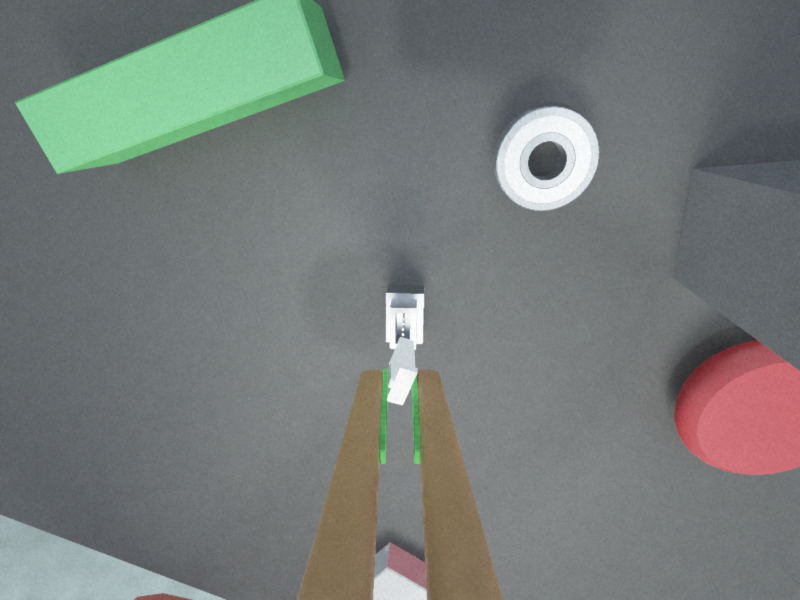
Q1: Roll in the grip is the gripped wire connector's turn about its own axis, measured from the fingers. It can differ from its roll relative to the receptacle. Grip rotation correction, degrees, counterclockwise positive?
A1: +19°
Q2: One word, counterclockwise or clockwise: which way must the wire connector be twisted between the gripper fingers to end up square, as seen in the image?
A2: counterclockwise
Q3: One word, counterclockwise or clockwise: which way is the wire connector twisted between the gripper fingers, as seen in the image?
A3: clockwise
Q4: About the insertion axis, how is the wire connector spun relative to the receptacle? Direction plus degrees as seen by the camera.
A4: CW 19°
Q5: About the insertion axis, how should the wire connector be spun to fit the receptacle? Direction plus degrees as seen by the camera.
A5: CCW 19°
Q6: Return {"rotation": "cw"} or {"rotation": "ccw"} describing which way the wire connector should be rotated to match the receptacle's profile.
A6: {"rotation": "ccw"}
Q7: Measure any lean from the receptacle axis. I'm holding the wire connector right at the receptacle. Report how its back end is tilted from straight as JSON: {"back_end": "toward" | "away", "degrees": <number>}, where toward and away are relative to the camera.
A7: {"back_end": "away", "degrees": 5}
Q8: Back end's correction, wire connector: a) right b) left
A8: b
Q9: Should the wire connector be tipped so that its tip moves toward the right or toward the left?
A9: Its tip should move toward the right.
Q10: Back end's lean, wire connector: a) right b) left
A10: a
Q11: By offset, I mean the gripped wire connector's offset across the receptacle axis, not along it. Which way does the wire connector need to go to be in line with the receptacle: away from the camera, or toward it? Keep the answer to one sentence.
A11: It needs to go toward the camera.
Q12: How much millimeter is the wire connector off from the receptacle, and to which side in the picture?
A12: 1 mm to the right
